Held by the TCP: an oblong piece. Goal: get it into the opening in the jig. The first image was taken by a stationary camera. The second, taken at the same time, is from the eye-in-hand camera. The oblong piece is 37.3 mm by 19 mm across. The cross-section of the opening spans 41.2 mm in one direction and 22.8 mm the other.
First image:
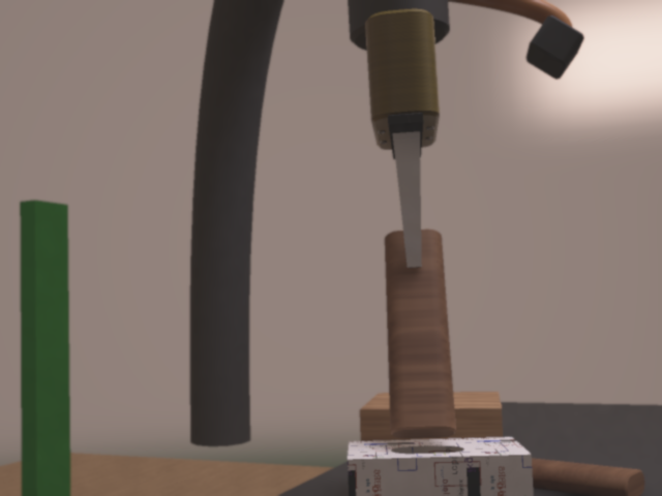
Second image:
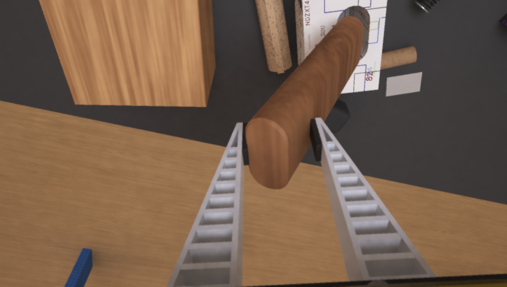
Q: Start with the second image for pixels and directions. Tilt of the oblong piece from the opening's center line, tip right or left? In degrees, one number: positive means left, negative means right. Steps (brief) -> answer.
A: Tip at [348, 43]
50 mm back along its center line: [326, 74]
If it were straight, that would be at [367, 75]
The difference has a component of 39.0 px left
At about 1.74 px/mm, that's 39.0 / 1.74 = 22.4 mm
Its rear end leans asin(22.4 / 50) = 27° that way, so its tip points right
Answer: -27

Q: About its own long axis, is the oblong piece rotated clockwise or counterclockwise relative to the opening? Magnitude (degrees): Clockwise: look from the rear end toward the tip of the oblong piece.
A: clockwise, 4°

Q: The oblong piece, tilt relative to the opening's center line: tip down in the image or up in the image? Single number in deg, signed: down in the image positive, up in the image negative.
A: -2

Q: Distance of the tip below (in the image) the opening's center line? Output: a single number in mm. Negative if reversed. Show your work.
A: Tip at [348, 43], opening at [352, 36]
Gap along the axis ≈ 8.1 mm
Pushed straight in, it lands at [345, 39]
Its miss has a component of 3.2 px down in the image
Scale that way ≈ 1.43 px/mm
Offset = 3.2 / 1.43 = 2.2 mm
Answer: 2.2
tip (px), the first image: [423, 433]
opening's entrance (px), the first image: [427, 449]
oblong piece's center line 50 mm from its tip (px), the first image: [419, 352]
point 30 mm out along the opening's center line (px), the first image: [425, 395]
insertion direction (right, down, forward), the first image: [0.03, 1.00, -0.07]
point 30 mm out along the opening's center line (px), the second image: [363, 52]
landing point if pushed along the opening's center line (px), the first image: [423, 448]

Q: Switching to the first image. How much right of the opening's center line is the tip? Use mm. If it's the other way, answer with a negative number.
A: -2.0

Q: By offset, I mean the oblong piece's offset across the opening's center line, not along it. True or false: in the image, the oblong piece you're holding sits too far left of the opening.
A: True
